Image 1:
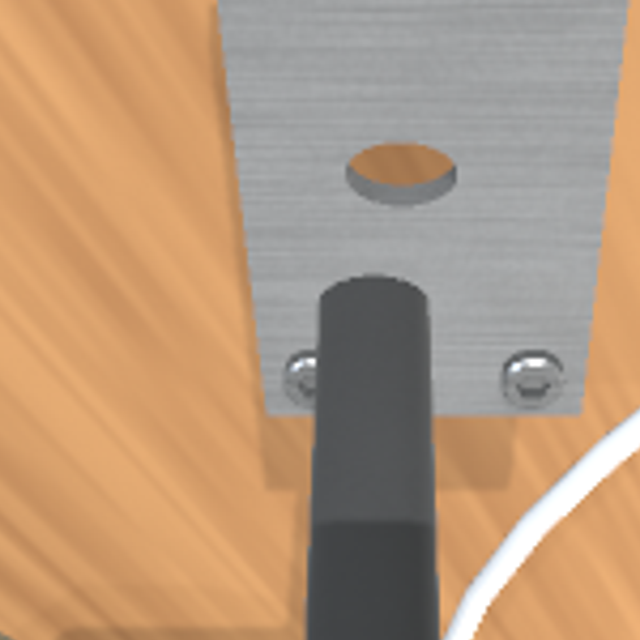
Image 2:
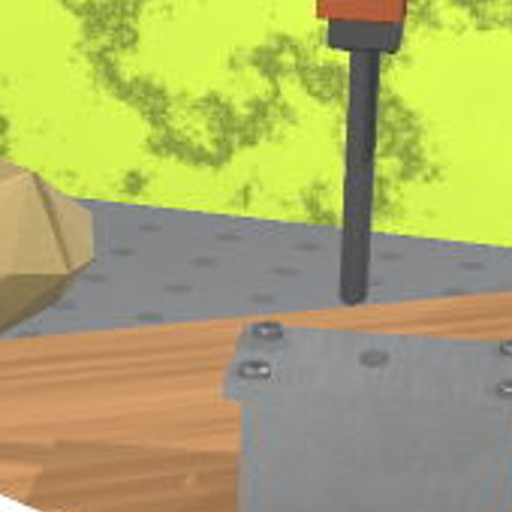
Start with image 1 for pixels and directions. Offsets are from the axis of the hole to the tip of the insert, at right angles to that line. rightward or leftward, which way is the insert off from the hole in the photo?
leftward

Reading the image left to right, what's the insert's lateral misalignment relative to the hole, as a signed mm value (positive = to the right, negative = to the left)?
-2 mm

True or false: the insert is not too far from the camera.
False

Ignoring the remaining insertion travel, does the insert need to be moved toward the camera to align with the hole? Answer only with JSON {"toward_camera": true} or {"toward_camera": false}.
{"toward_camera": true}
